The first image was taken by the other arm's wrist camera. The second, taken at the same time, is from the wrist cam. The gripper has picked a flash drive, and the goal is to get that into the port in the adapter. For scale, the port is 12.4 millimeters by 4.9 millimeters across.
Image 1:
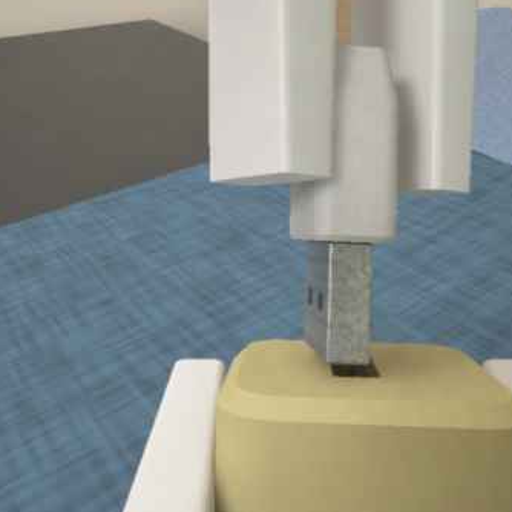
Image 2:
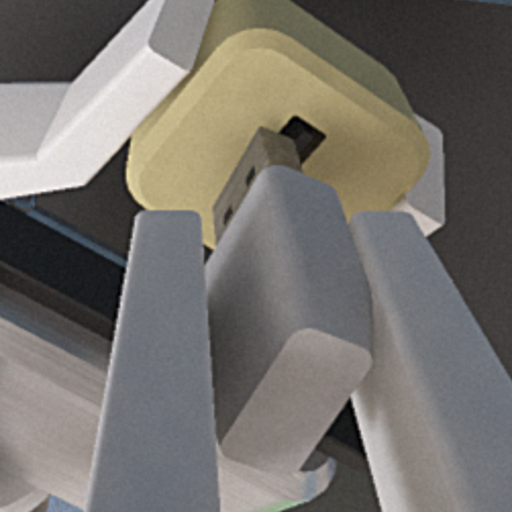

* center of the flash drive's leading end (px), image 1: [333, 352]
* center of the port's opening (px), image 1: [351, 362]
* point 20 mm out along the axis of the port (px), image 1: [353, 183]
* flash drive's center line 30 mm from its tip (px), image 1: [341, 81]
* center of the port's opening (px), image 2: [277, 162]
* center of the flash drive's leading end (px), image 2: [252, 174]
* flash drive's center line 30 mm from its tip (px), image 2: [291, 385]
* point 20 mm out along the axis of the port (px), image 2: [298, 282]
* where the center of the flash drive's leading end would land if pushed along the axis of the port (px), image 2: [251, 166]
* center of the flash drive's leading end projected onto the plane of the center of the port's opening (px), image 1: [333, 366]
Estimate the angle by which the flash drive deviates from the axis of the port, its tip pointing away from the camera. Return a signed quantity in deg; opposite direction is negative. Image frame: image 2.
1
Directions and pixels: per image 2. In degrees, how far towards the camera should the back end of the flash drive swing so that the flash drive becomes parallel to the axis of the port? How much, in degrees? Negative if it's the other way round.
-1
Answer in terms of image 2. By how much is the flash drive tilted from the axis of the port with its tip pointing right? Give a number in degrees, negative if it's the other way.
-2
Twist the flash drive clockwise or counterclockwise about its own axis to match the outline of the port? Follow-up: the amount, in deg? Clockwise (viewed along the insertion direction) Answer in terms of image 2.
clockwise, 10°
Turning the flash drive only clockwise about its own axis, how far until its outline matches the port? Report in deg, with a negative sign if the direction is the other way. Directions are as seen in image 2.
10
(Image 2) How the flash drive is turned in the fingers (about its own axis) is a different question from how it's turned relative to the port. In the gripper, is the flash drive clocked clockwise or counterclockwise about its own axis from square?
clockwise
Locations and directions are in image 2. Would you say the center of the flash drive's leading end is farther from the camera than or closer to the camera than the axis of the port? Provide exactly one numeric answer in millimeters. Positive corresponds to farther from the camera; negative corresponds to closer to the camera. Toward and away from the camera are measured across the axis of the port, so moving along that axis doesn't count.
0.1
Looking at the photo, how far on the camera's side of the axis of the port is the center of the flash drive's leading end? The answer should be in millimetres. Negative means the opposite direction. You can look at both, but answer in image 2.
-0.1
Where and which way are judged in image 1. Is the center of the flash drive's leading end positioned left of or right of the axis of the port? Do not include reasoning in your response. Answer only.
left
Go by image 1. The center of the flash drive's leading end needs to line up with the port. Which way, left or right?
right
